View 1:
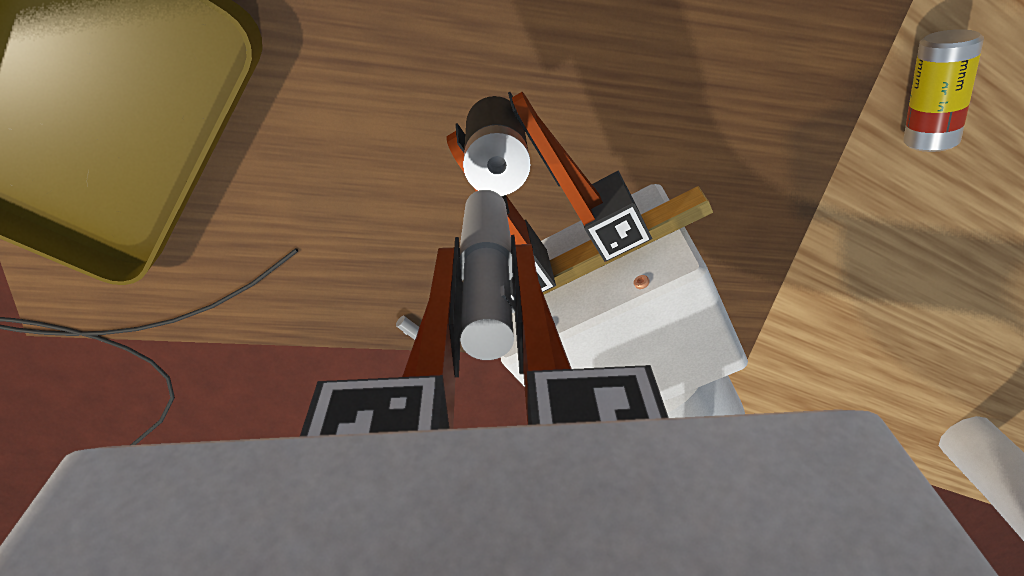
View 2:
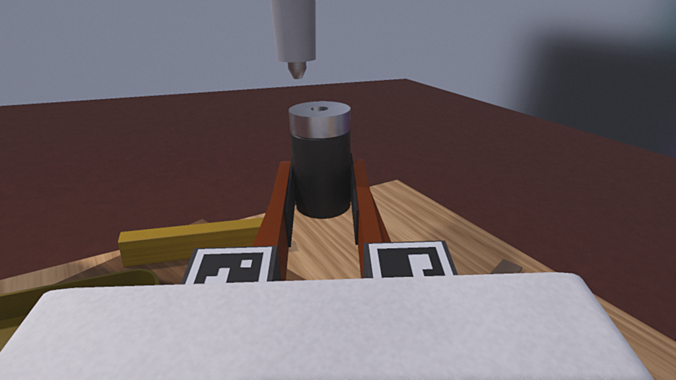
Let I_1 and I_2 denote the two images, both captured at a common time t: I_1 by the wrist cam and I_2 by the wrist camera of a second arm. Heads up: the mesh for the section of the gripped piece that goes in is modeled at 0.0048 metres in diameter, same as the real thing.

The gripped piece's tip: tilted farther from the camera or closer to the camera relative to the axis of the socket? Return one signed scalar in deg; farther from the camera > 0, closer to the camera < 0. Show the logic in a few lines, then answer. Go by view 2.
If it were straight, the gripped piece would be seen about 80° from end-on
It's seen about 80° from end-on
Its rear end leans 80 - 80 = 0°
Answer: 0

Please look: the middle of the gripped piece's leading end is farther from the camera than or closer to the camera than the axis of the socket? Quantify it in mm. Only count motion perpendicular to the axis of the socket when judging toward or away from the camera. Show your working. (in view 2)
View 2: tip at (297, 78), socket at (319, 108)
View 1: tip at (485, 199), socket at (496, 165)
Let g be the gap along the axis, d the offset away from view 2's camera, and s the offset to the right in view 2
s ≈ -5.4 mm
In view 2 it looks 7.9 mm out along the axis: 0.97 g + 0.25 d + 0.01 s = 7.9
In view 1 it looks 8.0 mm out along the axis: 0.39 g - 0.79 d - 0.47 s = 8.0
Solving: g = 8.9 mm, d = -2.5 mm
Answer: Closer, 2.5 mm
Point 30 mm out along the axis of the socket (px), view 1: (500, 221)
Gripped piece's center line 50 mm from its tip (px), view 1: (487, 324)
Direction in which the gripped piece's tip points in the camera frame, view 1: [-0.04, -0.57, 0.82]
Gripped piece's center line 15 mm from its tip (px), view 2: (294, 15)
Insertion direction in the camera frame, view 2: [0.02, 0.90, 0.44]
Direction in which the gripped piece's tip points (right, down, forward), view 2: [0.02, 0.90, 0.44]
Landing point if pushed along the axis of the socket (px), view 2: (300, 111)
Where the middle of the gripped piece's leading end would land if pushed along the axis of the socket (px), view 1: (485, 184)

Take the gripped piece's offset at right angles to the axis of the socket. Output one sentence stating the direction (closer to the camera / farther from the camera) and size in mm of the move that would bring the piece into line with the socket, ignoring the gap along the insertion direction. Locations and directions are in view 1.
Move it 5.0 mm closer to the camera.

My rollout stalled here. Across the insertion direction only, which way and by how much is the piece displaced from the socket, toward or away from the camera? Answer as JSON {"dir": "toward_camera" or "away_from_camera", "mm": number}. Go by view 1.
{"dir": "away_from_camera", "mm": 5.0}
